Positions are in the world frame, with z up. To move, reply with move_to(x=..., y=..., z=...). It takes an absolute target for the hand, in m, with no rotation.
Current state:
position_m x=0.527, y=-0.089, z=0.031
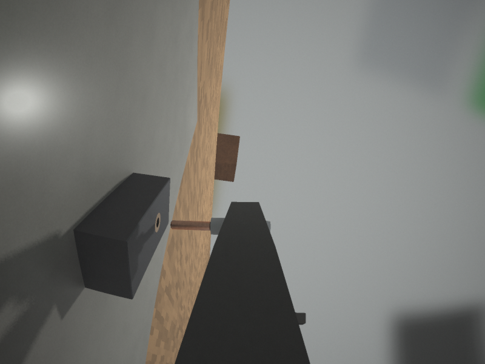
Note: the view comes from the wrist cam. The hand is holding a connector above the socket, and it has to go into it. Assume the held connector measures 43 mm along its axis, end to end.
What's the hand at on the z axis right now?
0.031
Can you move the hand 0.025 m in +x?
move_to(x=0.552, y=-0.089, z=0.031)
